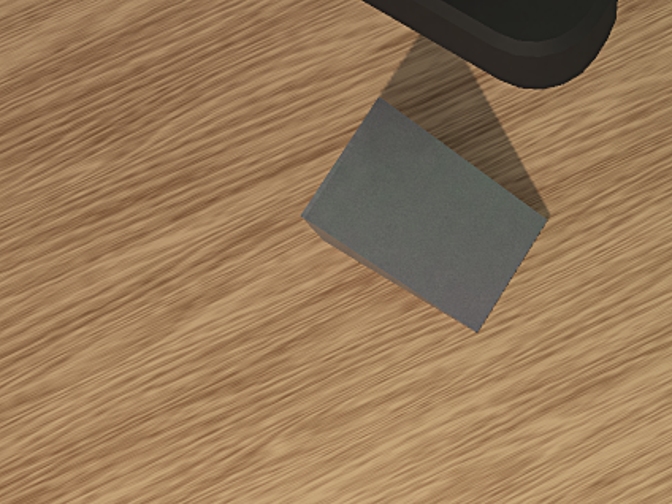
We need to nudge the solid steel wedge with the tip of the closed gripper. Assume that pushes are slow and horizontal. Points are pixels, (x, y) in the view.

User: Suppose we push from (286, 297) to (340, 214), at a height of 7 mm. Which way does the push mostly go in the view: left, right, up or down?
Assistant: up

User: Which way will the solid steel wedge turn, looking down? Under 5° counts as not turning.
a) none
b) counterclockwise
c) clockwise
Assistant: c
